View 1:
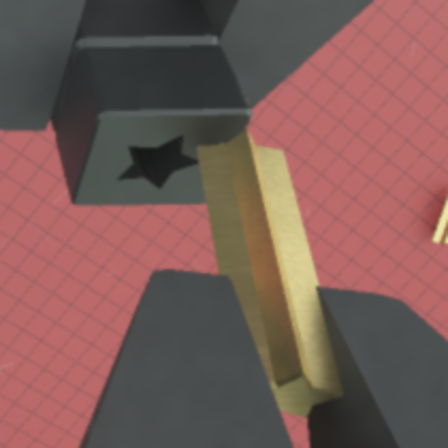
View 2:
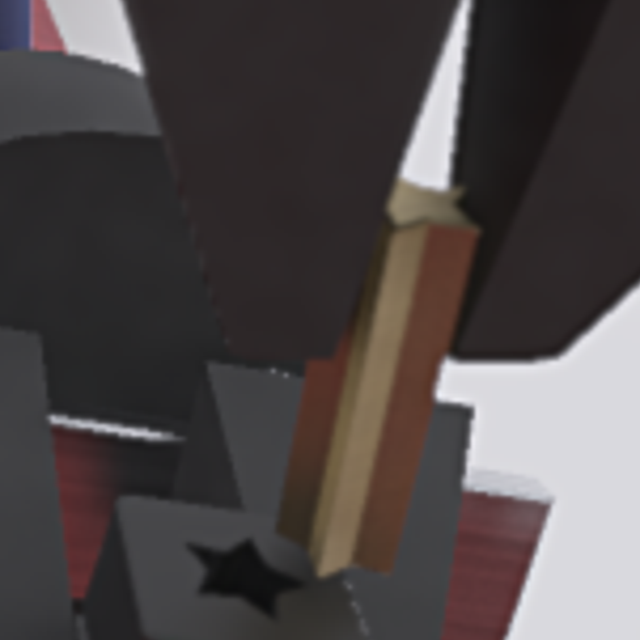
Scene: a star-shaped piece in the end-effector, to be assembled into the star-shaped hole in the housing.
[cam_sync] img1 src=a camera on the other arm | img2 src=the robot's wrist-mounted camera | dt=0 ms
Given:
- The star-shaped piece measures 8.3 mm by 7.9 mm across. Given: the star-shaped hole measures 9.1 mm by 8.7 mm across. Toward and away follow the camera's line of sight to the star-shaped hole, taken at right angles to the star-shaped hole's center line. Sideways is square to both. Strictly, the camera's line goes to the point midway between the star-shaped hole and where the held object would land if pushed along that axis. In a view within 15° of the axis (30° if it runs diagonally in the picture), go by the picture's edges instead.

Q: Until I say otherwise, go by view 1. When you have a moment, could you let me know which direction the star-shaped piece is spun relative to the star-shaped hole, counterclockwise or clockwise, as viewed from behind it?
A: Counterclockwise
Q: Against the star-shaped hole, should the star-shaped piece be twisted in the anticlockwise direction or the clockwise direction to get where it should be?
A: clockwise
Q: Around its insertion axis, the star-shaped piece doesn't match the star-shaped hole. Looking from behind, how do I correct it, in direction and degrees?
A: Clockwise by 23°
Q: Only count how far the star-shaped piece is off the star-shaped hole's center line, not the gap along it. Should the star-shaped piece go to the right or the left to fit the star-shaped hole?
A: It should go to the left.
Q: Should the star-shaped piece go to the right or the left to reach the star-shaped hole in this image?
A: The left
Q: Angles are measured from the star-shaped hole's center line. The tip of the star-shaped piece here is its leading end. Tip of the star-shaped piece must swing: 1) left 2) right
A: 1
